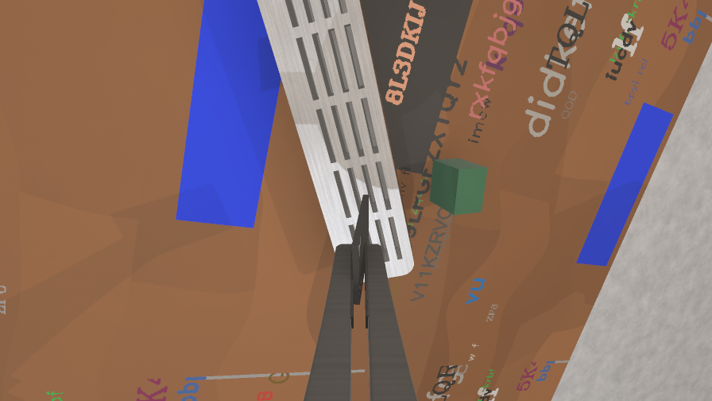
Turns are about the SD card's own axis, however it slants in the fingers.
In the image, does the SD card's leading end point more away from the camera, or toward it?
away
